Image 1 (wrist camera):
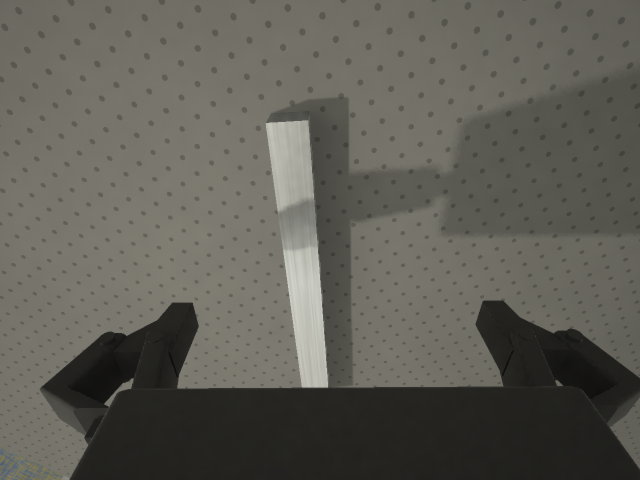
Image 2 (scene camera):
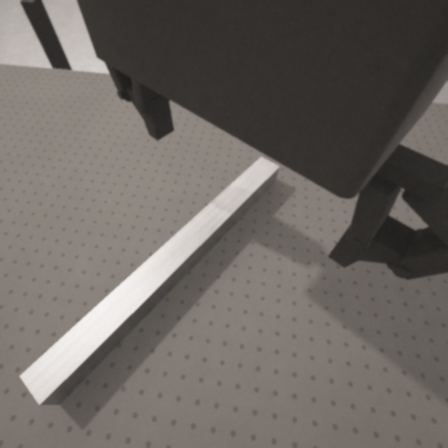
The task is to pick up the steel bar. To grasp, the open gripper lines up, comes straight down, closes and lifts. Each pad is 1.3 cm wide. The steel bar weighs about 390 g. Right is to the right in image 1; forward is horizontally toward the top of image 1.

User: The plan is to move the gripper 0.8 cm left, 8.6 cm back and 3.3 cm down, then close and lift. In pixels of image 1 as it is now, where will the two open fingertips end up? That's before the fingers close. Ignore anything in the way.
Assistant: [226, 383] and [407, 382]

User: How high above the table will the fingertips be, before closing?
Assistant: 2.2 cm

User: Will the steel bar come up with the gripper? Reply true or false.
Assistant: false

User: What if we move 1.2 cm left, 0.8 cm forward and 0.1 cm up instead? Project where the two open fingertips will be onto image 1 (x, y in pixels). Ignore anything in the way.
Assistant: [156, 301] and [451, 299]

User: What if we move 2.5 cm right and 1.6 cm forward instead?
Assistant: [258, 280] and [560, 278]
